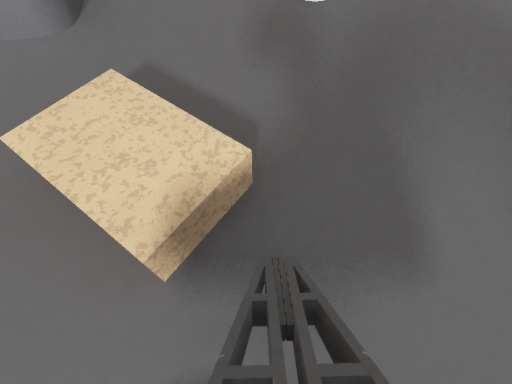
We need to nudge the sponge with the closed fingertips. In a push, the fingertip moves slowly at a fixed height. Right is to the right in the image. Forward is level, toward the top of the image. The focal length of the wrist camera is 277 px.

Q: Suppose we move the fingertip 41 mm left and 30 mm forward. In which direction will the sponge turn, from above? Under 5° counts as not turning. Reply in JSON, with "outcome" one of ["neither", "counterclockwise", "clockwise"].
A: {"outcome": "neither"}

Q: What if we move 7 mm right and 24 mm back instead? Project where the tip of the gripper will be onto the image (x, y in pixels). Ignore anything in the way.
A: (297, 322)

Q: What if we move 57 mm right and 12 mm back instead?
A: (412, 292)

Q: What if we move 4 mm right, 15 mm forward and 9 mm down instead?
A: (282, 239)
